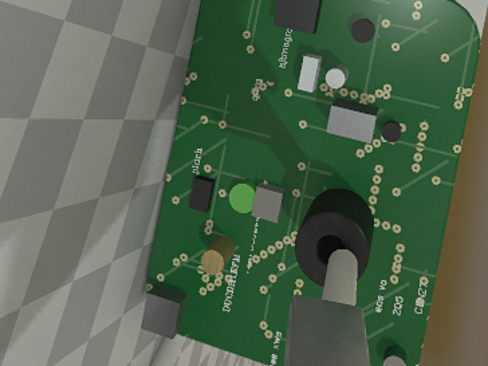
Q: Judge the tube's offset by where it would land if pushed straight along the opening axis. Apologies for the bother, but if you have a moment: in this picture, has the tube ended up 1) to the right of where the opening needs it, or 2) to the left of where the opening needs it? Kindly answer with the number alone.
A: 1
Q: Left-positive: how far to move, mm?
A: 3.2 mm
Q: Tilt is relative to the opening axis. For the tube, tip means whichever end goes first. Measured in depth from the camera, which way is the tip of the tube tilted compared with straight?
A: Away from the camera
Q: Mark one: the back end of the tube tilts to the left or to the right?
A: right
